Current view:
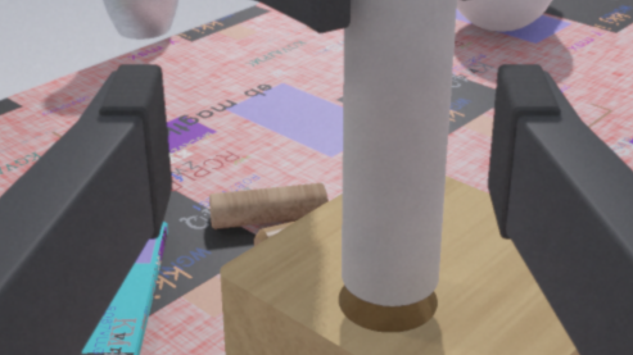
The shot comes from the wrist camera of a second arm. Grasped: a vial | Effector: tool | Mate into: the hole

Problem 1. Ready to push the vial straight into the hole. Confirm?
Yes. It's lined up and straight, so slide it straight in.
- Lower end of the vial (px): (390, 278)
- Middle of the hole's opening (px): (387, 299)
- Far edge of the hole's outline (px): (388, 269)
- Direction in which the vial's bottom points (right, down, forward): [0.00, 0.89, 0.45]
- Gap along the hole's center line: 6 mm
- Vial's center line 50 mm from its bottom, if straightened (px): (396, 87)
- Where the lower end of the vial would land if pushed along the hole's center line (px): (389, 299)
